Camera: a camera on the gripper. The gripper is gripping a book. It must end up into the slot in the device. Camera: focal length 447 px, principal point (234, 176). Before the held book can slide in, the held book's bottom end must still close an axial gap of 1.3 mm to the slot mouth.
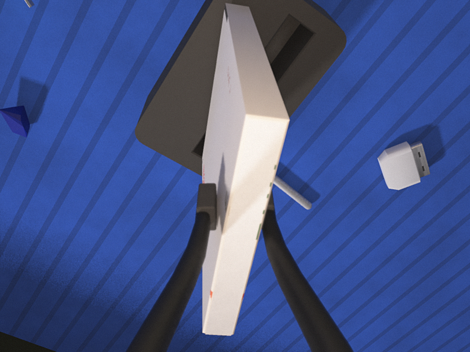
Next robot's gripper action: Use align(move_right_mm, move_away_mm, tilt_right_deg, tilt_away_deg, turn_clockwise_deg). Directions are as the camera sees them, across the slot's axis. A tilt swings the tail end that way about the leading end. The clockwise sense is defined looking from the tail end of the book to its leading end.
align(13.5, 6.0, -2, -2, 24)

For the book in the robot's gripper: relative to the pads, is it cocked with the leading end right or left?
left

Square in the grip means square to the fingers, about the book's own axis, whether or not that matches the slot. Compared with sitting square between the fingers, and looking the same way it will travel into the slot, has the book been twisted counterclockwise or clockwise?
clockwise

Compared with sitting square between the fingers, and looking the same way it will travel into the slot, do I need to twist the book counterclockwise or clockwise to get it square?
counterclockwise
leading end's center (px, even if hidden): (223, 89)
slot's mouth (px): (249, 97)
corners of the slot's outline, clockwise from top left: (289, 15), (314, 33), (215, 165), (192, 152)
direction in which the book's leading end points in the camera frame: [-0.06, -0.56, 0.83]
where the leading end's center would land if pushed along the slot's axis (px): (223, 88)
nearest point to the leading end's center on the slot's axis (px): (249, 98)
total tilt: 2.9°
